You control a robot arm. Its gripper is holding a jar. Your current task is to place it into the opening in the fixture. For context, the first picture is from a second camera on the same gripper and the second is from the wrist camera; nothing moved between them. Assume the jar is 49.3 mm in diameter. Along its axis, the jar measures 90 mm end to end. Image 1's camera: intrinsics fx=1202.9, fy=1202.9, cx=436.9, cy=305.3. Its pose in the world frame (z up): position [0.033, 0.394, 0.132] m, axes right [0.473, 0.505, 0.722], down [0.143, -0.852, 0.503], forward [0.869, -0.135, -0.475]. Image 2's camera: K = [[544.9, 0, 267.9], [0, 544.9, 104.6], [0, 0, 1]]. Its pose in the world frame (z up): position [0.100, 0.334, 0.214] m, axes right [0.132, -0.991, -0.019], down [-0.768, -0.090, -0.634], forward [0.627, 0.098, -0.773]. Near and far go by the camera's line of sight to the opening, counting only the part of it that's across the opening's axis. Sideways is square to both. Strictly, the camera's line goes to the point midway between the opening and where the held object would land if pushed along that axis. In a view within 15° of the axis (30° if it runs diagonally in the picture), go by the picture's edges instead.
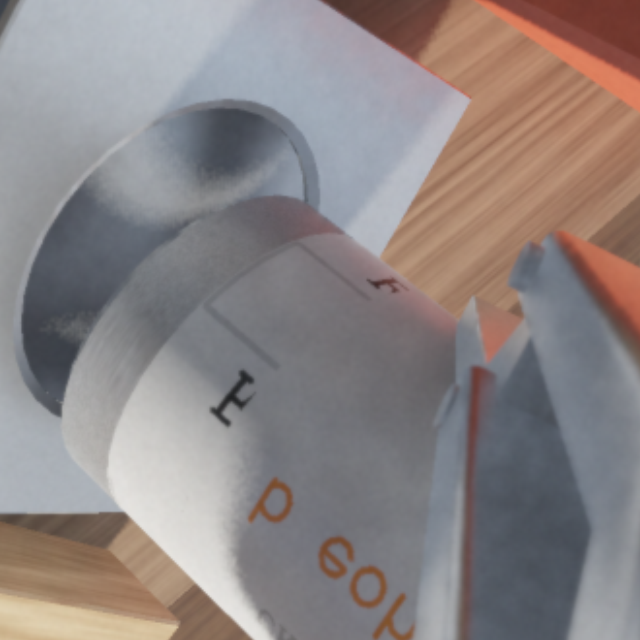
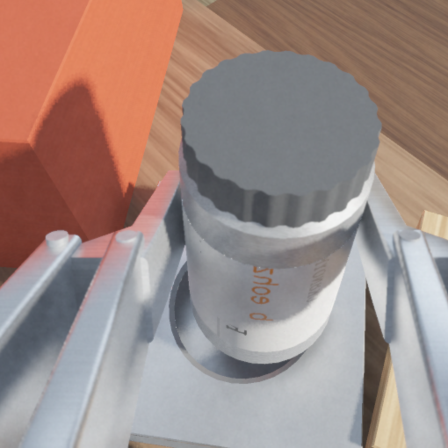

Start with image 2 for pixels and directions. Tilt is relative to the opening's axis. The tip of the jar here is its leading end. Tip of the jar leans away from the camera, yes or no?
No
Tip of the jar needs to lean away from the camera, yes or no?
Yes
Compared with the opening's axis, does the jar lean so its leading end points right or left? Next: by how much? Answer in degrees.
5° left
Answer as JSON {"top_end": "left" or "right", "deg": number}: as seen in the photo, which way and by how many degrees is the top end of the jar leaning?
{"top_end": "right", "deg": 5}
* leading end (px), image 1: [196, 331]
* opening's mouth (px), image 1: [181, 270]
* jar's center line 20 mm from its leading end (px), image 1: [291, 415]
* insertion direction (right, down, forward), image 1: [-0.72, -0.50, 0.48]
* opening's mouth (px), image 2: [244, 300]
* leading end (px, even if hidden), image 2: [261, 292]
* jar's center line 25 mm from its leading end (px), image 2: [265, 255]
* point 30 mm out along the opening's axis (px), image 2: [239, 267]
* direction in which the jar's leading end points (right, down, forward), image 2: [-0.06, 0.71, 0.70]
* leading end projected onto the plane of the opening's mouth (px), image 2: [262, 299]
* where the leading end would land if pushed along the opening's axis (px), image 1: [166, 307]
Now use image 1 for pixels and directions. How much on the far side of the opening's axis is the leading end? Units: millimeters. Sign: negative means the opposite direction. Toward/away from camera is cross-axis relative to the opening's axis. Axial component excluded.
3
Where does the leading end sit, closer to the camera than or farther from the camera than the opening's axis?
farther
